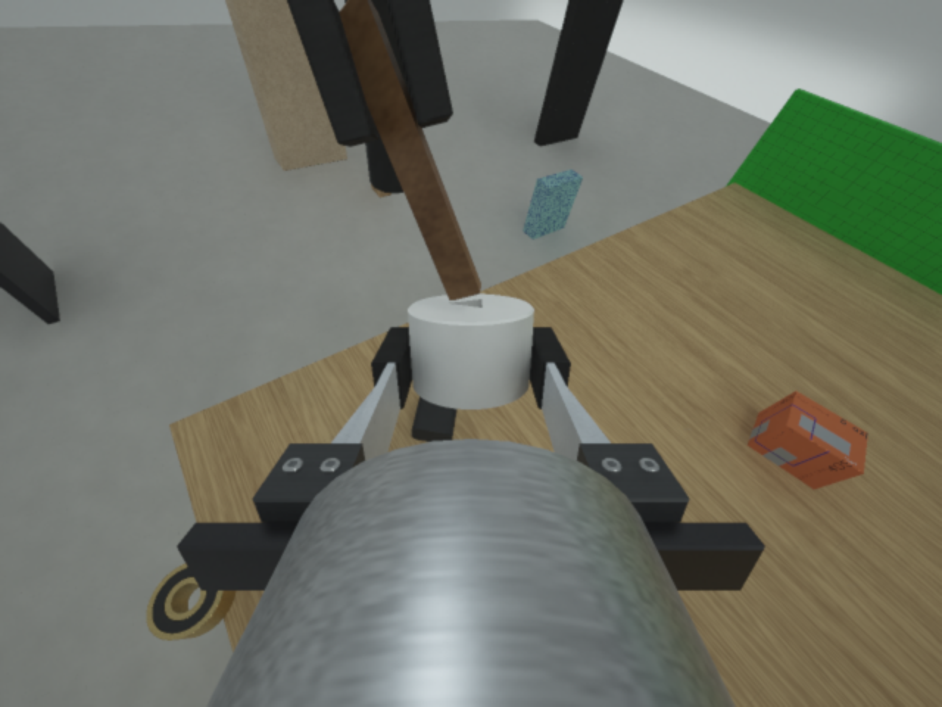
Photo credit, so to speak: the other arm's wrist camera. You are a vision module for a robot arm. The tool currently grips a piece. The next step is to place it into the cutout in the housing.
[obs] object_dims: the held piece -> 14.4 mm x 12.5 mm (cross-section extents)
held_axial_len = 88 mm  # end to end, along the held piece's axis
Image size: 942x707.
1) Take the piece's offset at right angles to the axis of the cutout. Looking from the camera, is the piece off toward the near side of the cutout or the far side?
Near side
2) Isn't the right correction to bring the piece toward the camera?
No
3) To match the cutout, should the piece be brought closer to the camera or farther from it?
Farther
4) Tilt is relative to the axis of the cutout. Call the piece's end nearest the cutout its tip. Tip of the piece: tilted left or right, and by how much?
Right by 22°
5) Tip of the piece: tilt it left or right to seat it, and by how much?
Left by 22°
